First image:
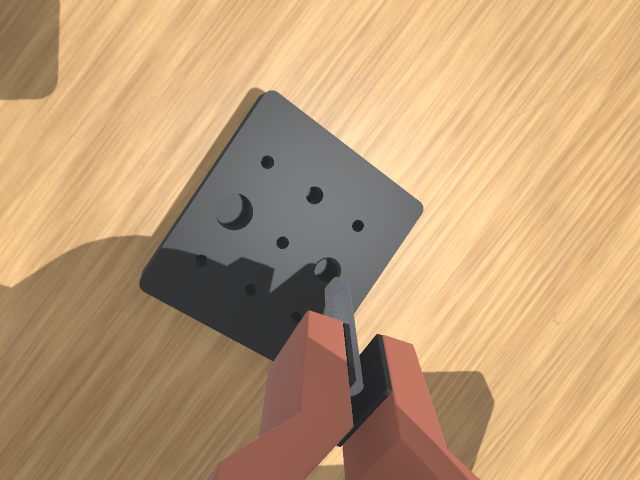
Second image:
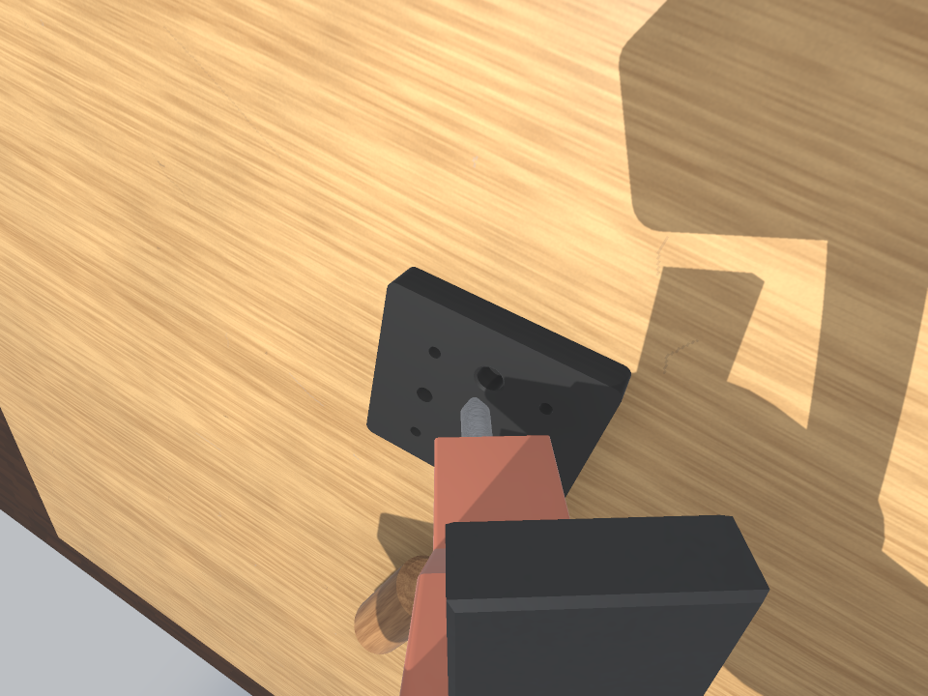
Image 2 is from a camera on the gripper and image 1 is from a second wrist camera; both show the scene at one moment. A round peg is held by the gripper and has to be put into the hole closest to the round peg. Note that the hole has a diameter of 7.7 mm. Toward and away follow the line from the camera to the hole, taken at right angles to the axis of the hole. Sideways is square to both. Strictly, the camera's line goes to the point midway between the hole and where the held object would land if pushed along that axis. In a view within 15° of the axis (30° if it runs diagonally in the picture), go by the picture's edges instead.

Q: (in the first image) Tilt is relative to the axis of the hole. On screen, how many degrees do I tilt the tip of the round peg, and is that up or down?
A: 25°, down
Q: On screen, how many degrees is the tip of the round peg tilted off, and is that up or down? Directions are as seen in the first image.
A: 25°, up
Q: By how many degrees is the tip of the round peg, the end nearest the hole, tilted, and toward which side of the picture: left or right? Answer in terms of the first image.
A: 12° to the right
